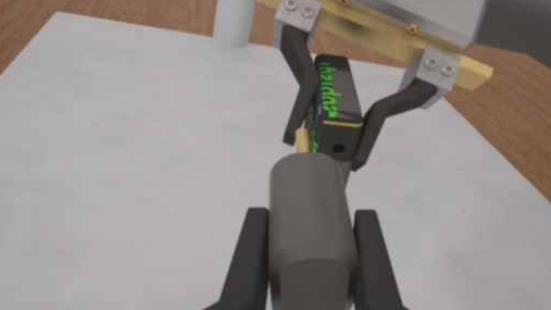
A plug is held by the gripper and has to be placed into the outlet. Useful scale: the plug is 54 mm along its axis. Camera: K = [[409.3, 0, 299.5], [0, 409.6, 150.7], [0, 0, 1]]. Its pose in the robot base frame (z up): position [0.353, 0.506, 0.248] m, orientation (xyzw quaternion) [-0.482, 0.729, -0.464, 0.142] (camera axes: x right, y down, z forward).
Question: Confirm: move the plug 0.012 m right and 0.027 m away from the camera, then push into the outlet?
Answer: No. Tilt the plug's tail end 2 degrees left and 4 degrees towards the camera, pivoting on its tip. Roll it 8 degrees clockwise, as seen from its tail end. Then make that move, and push it straight in.

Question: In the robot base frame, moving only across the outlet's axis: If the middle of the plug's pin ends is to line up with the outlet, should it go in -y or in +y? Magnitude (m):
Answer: -y, 0.018 m

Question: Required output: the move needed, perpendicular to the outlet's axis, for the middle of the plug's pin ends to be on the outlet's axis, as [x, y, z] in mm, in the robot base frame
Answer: [-9.2, -18.1, -21.6]

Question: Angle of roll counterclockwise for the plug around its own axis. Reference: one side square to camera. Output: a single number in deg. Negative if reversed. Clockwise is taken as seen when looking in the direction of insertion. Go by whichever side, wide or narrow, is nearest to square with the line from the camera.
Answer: -4

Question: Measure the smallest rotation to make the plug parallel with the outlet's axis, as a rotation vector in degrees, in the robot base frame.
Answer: [1, 2, -3]

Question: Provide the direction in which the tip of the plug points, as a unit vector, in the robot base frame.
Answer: [0.89, -0.44, 0.09]
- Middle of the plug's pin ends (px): (301, 154)
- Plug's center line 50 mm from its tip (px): (312, 281)
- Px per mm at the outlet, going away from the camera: 1.8
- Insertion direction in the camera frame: [-0.01, -0.58, 0.81]
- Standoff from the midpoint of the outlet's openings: 0.026 m
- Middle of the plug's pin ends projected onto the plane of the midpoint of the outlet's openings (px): (301, 116)
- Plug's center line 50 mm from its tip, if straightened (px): (303, 274)
